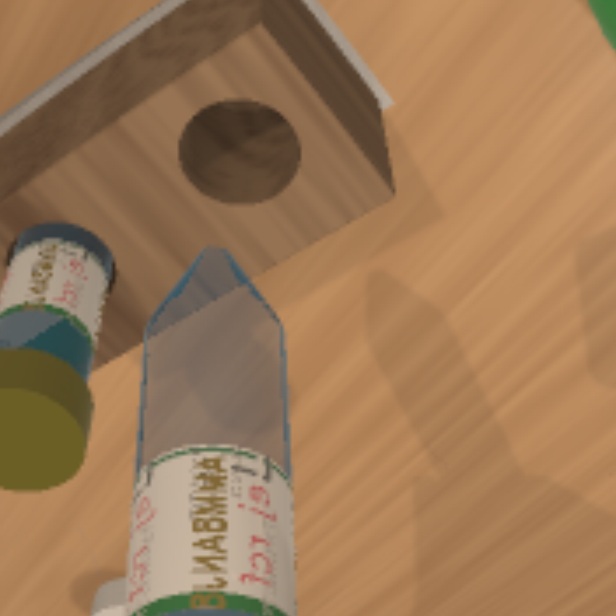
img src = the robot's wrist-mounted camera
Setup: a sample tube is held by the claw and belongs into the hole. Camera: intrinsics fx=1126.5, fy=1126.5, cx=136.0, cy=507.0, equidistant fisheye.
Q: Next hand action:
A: Tilt the sample tube's back end 3 degrees to the left and 6 degrees toward the viewer, pivoting on its leading end. Shift the sample tube 3.0 mm to the right and 4.3 mm away from the viewer. Then push it straight in.
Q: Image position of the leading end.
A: (215, 258)
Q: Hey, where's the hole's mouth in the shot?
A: (239, 153)
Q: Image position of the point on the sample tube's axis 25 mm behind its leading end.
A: (214, 370)
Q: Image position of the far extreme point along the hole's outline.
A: (235, 205)
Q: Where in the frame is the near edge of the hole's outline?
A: (243, 99)
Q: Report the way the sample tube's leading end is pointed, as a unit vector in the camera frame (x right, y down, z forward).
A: [0.05, -0.80, 0.60]
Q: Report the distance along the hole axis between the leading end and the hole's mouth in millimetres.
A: 43.8 mm
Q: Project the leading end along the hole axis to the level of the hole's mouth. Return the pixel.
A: (225, 132)
